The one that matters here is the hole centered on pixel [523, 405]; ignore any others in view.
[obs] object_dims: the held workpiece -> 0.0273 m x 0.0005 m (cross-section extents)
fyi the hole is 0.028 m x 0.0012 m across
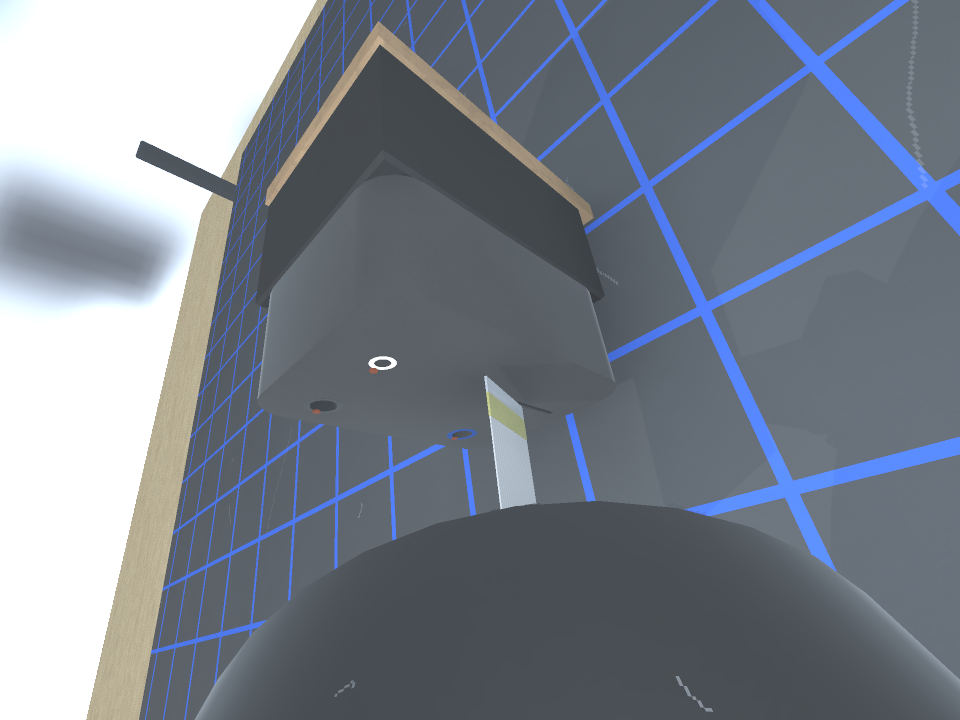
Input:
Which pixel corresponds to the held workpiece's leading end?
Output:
(504, 392)
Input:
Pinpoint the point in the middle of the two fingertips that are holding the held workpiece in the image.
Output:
(516, 512)
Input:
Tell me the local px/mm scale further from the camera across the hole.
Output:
1.3
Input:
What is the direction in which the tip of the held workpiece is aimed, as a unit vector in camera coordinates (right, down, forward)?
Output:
[-0.10, -0.90, 0.43]
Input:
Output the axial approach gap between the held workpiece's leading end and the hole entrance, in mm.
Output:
1.8
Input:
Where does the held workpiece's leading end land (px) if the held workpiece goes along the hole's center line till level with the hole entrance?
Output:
(503, 386)
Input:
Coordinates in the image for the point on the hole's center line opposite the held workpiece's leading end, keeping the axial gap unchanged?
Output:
(524, 410)
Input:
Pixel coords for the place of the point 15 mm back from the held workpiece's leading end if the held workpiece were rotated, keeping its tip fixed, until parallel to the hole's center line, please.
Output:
(513, 447)
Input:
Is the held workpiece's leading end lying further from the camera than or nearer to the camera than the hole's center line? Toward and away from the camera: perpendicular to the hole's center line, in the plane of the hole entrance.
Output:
nearer
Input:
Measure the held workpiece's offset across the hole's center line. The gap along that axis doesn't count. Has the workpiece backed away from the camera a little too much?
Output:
No
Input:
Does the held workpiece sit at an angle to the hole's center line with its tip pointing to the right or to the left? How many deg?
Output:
1 deg right
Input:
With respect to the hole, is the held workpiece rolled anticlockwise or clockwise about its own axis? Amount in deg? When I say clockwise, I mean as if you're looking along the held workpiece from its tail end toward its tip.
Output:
22 deg clockwise
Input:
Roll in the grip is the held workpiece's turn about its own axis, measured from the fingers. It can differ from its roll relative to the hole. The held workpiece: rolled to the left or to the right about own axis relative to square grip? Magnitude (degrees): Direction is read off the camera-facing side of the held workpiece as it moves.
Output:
18 deg left
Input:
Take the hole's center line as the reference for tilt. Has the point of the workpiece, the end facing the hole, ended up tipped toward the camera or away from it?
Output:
Toward the camera
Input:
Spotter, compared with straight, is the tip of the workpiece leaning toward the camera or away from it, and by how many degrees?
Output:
Toward the camera, 3°
